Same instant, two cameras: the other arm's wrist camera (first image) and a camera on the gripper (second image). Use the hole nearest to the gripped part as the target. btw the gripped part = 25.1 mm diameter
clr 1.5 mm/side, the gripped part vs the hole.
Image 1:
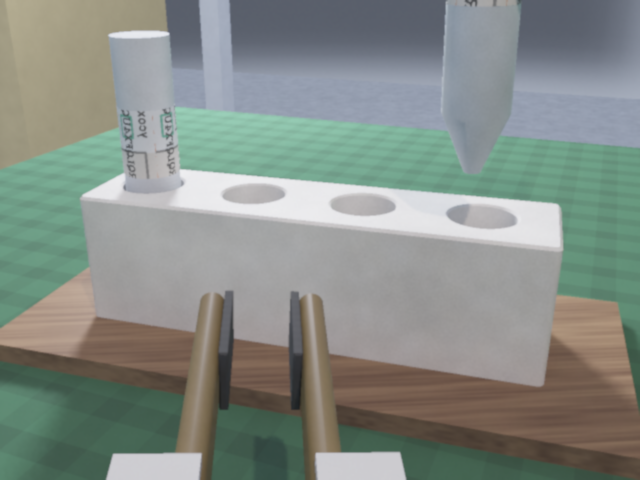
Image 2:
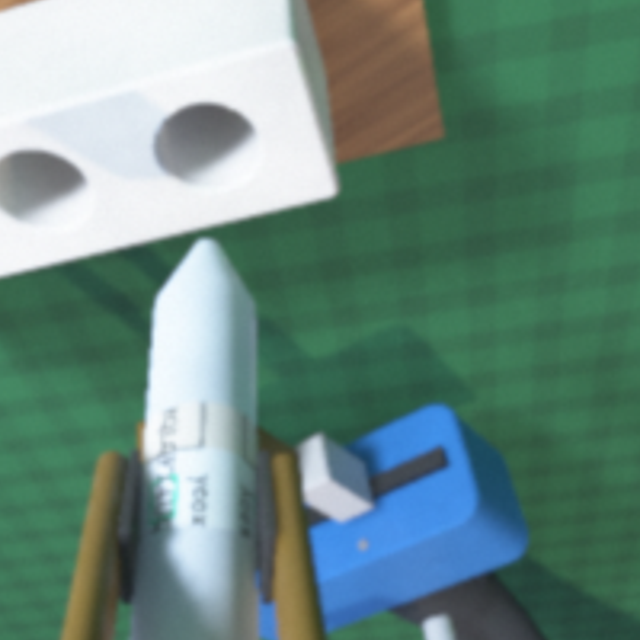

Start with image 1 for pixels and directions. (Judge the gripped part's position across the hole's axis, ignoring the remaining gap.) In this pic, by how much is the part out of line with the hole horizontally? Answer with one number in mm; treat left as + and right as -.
+5.7 mm

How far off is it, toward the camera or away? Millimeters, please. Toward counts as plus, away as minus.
+14.3 mm

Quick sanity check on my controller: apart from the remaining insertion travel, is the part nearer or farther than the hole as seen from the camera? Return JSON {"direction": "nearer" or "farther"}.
{"direction": "nearer"}
